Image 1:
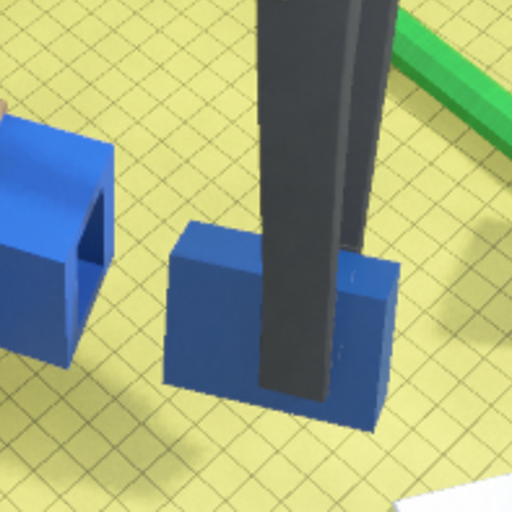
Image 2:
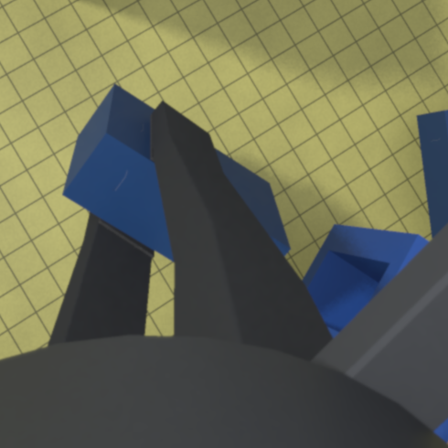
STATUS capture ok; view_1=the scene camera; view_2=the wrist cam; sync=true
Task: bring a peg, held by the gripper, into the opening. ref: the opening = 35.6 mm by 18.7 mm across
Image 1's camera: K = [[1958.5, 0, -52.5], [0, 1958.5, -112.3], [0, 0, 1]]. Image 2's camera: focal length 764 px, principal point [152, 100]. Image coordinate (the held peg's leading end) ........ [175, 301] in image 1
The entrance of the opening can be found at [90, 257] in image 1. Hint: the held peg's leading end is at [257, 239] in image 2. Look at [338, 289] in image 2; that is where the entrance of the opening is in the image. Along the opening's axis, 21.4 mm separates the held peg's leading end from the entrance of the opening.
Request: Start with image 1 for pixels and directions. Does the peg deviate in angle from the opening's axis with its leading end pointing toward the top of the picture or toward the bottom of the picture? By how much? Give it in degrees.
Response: Down, 5°
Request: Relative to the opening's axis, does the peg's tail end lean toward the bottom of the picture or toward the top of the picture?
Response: Up
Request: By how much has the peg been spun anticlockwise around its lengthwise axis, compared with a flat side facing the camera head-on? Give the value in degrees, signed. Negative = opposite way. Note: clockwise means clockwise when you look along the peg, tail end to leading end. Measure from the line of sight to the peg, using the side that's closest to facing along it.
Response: 32
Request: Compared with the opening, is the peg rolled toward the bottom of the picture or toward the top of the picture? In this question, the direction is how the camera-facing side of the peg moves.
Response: Up
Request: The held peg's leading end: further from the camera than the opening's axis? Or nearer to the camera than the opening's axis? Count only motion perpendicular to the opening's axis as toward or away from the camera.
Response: Further
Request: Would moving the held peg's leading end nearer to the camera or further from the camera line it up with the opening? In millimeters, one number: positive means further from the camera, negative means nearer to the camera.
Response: -6
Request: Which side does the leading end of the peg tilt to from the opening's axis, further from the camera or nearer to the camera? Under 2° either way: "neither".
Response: Further
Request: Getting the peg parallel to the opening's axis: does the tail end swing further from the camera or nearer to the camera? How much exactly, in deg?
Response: Further, 4°
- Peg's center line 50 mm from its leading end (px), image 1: [387, 347]
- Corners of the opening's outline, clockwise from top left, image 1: [103, 183], [103, 266], [78, 329], [76, 247]
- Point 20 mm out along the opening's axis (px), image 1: [171, 282]
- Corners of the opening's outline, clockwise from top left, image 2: [329, 250], [390, 263], [349, 337], [294, 311]
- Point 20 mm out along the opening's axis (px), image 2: [270, 245]
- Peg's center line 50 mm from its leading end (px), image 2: [90, 135]
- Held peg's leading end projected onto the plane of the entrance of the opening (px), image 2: [327, 284]
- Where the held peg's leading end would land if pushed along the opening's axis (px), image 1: [90, 275]
